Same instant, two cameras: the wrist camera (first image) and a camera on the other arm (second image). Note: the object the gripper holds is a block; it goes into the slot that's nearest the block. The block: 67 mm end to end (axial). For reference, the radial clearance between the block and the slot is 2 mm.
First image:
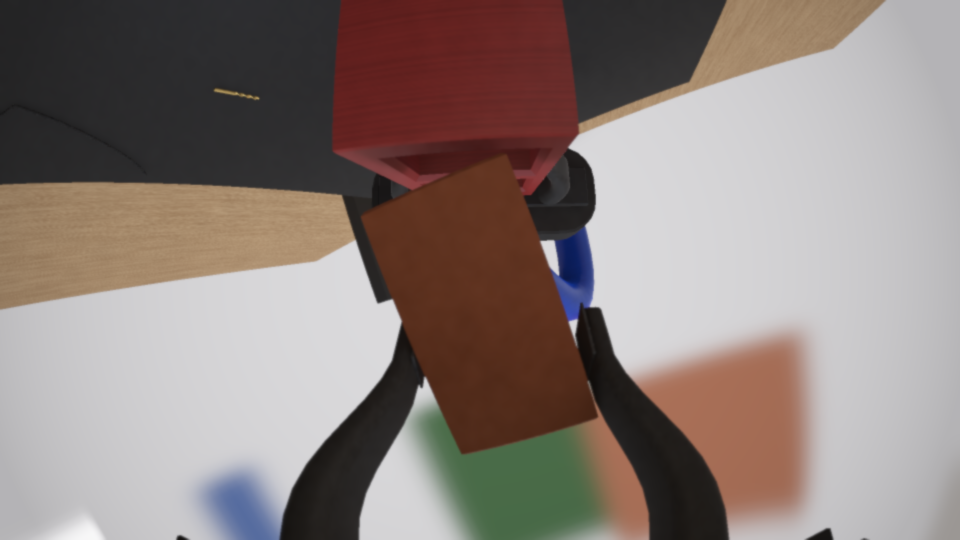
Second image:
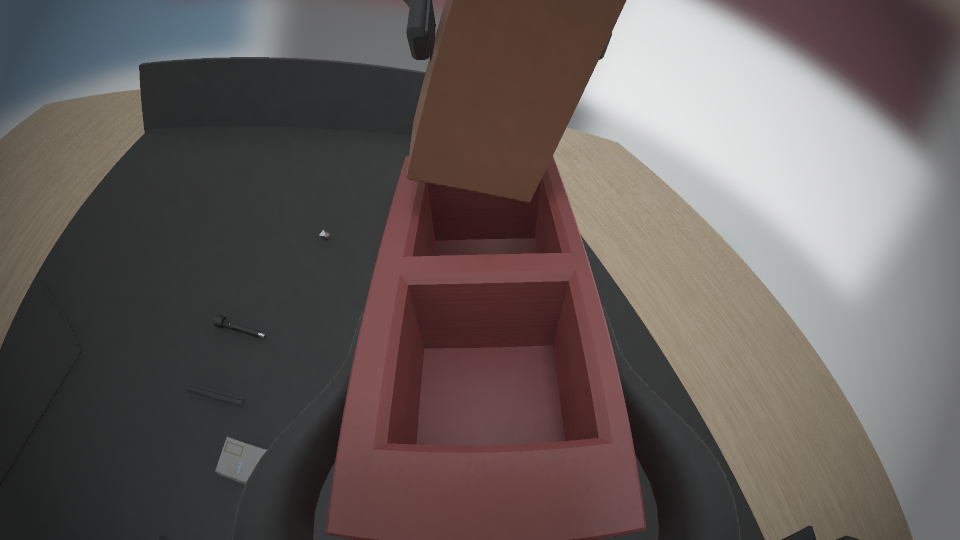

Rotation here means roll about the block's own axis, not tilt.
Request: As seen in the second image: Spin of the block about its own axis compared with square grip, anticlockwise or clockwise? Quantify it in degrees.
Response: anticlockwise, 5 degrees

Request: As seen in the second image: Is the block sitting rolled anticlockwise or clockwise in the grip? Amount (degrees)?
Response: anticlockwise, 5 degrees

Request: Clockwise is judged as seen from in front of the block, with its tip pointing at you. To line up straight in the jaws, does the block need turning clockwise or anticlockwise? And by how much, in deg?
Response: anticlockwise, 5 degrees

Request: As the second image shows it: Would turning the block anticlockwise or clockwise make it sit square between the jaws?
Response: clockwise
